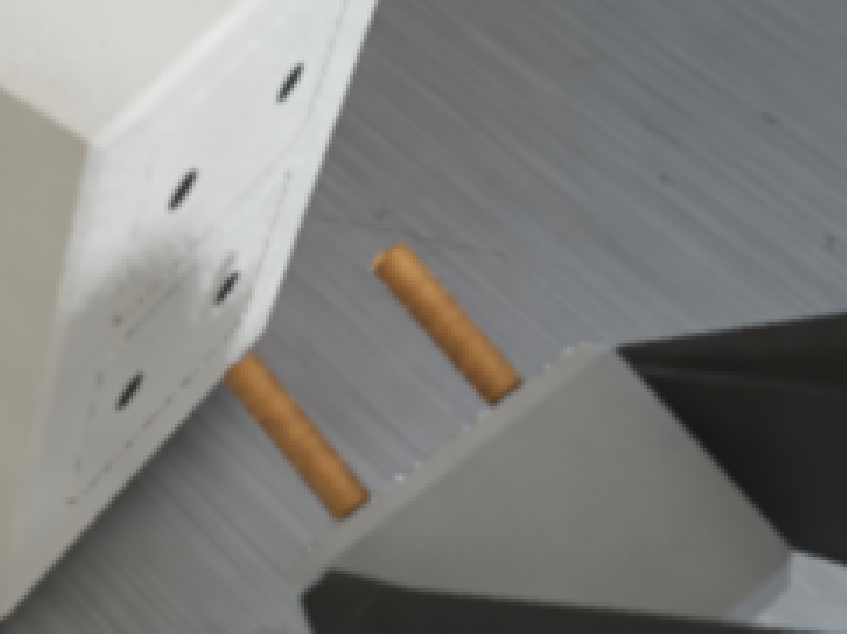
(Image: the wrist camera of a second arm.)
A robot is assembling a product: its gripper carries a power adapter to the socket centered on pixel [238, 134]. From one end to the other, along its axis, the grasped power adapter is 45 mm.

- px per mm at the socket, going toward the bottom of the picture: 10.4

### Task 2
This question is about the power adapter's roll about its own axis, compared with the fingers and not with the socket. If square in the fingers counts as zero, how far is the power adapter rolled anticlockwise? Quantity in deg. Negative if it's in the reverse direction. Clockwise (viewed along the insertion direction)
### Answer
+21

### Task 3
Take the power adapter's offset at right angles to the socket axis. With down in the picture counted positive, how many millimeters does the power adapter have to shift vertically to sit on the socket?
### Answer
-10.7 mm

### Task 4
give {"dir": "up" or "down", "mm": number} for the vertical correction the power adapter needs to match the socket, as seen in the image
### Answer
{"dir": "up", "mm": 10.7}

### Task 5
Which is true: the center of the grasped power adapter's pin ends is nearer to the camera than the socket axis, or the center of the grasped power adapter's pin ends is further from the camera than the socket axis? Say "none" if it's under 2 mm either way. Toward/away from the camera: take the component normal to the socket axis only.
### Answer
further

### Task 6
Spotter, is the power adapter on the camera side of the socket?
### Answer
No
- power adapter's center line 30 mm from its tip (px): [518, 555]
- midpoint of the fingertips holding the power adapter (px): [490, 541]

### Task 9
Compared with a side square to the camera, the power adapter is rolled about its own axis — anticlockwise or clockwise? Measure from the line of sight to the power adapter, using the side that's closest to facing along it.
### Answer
clockwise

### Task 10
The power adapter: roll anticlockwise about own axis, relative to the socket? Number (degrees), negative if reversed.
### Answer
+21

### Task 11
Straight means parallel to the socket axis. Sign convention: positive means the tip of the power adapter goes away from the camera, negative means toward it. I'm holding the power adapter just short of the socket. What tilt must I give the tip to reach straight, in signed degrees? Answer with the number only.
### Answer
5

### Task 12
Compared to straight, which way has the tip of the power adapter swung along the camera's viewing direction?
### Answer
Toward the camera
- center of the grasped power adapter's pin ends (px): [311, 307]
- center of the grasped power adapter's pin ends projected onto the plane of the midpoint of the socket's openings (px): [208, 242]
